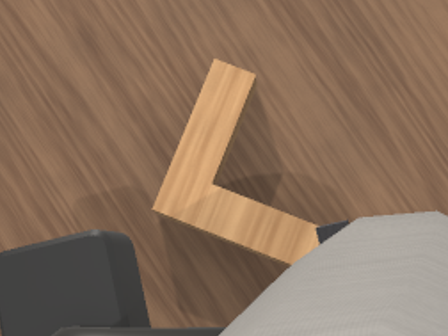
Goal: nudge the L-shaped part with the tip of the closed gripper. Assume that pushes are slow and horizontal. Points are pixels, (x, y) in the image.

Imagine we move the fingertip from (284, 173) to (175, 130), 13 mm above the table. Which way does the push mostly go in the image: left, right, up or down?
left

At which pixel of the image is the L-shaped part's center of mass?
(236, 187)

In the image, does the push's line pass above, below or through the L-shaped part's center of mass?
Above it

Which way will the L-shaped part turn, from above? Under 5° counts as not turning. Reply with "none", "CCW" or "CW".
CCW
